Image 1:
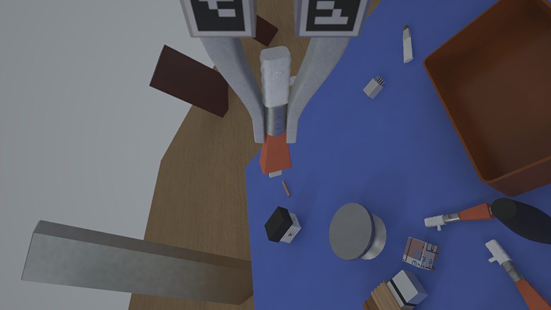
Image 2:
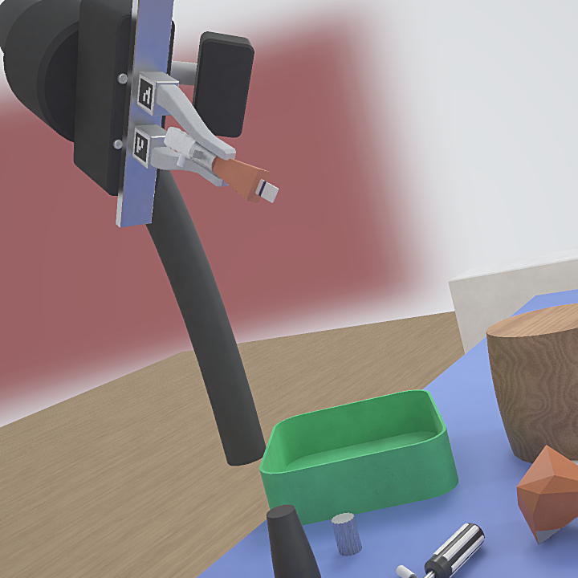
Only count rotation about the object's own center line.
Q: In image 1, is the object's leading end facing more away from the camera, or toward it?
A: away
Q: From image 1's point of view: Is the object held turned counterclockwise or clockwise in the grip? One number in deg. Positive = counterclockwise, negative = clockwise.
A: 17
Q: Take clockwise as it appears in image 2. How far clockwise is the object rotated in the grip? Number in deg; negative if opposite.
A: 17
